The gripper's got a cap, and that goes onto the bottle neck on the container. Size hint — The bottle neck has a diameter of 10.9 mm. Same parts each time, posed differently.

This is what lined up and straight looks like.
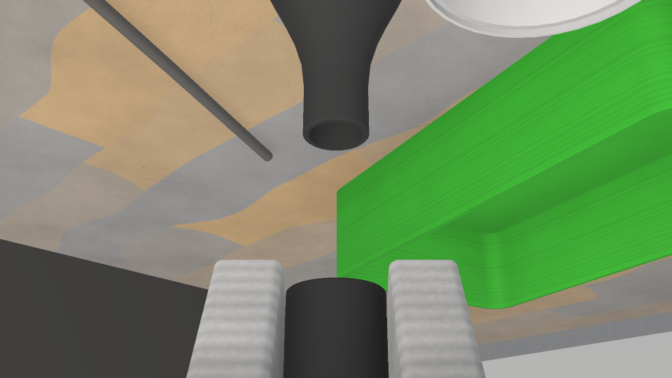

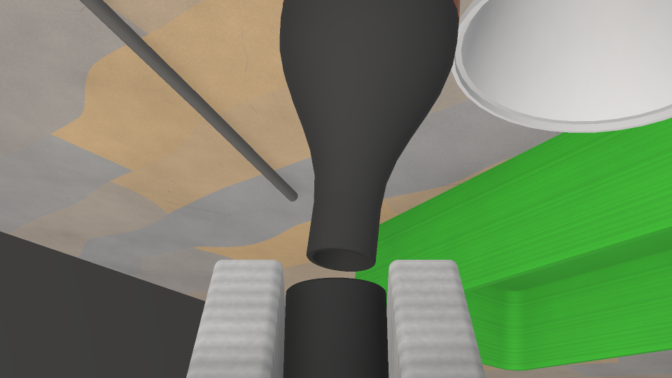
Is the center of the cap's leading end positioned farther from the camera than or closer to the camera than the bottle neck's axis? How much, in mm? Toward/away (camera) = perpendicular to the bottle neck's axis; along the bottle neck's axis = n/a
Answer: 3.3 mm closer

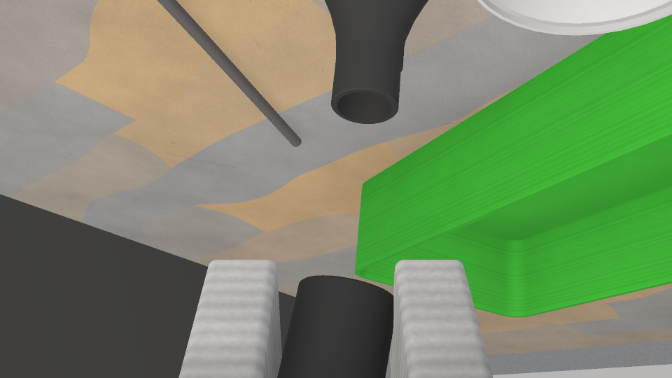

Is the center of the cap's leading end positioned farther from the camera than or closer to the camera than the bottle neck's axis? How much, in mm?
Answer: 3.6 mm farther

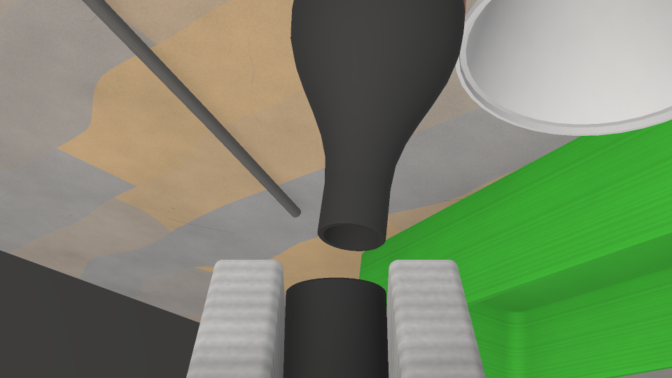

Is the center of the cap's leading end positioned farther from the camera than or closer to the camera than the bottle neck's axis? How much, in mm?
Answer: 2.7 mm closer

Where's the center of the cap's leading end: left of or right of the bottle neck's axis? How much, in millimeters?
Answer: 1.3 mm left

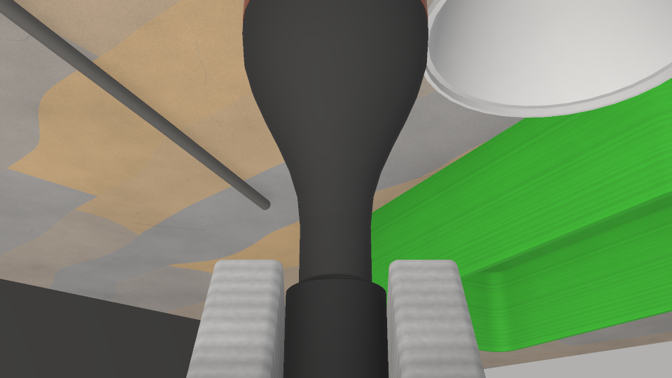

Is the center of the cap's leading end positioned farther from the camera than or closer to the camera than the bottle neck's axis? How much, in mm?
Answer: 0.0 mm

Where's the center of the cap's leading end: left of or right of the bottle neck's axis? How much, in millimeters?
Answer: 0.1 mm right
